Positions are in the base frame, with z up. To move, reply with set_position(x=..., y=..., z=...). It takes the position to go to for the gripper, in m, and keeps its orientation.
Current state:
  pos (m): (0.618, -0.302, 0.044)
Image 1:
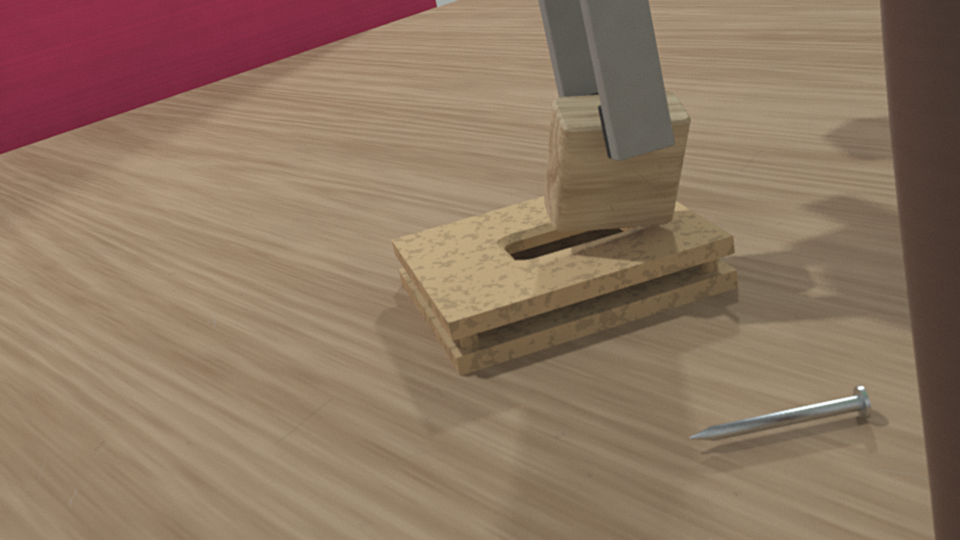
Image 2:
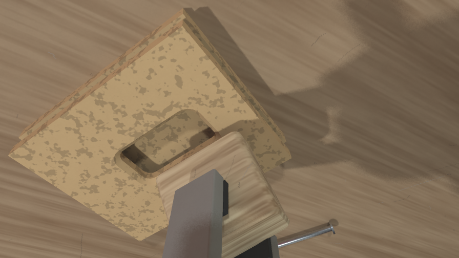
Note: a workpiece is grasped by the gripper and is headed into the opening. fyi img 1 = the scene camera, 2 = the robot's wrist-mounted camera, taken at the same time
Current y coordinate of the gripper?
-0.302 m

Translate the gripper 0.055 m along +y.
set_position(x=0.618, y=-0.247, z=0.044)

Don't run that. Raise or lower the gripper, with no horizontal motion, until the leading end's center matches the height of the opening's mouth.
set_position(x=0.618, y=-0.302, z=0.038)
